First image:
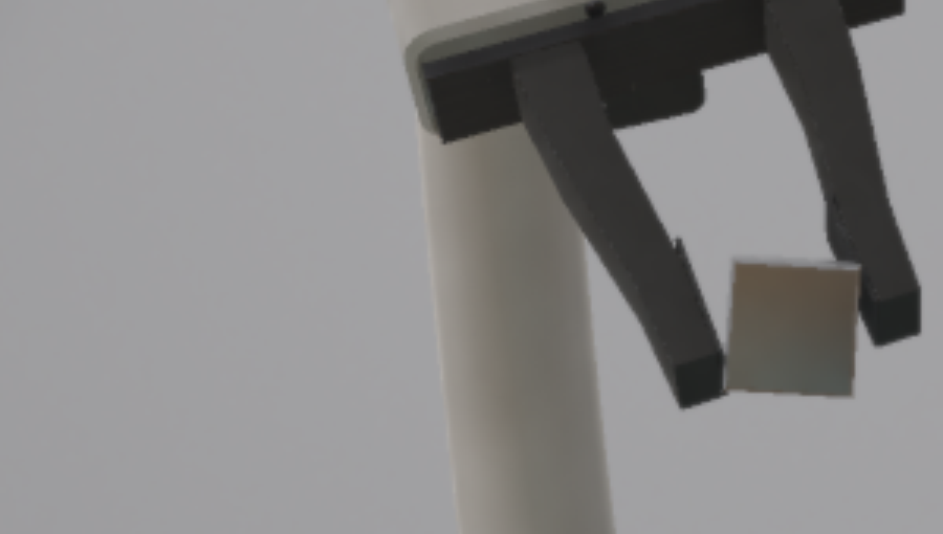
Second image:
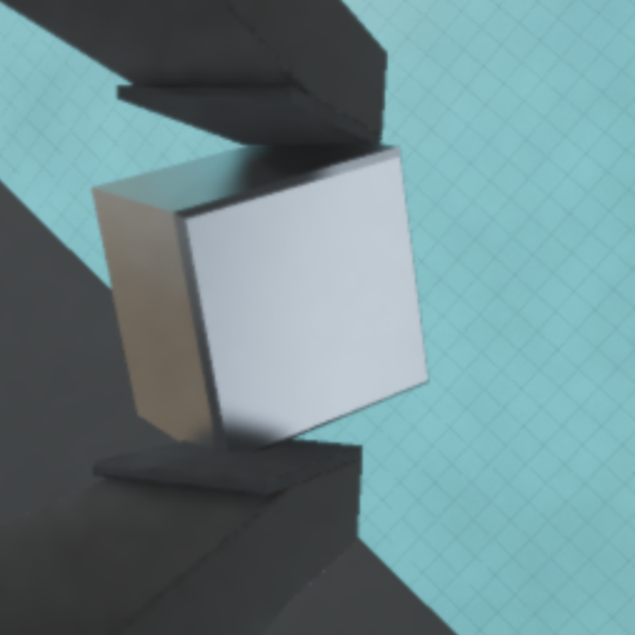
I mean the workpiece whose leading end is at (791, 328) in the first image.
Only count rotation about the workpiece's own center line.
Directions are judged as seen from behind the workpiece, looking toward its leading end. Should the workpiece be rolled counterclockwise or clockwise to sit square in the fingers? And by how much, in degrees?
20° clockwise

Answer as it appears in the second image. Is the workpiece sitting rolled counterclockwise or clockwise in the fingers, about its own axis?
counterclockwise

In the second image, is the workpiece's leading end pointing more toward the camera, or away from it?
away

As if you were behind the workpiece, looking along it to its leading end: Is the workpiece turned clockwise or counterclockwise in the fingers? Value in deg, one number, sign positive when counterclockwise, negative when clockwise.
20
